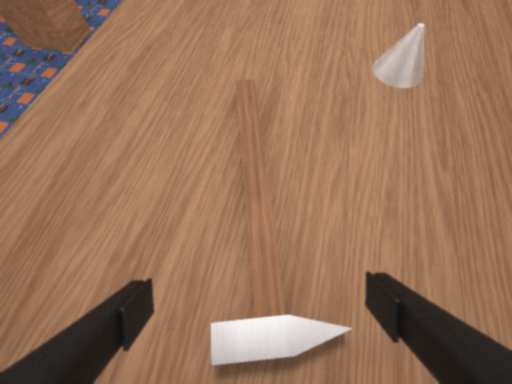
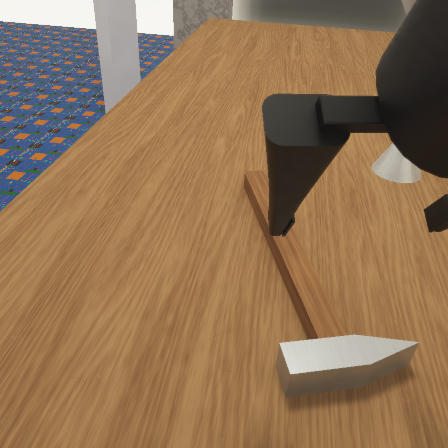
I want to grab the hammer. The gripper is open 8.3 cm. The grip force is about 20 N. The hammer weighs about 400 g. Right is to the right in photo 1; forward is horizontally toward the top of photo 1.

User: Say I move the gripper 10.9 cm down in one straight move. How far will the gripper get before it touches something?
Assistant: About 9.0 cm
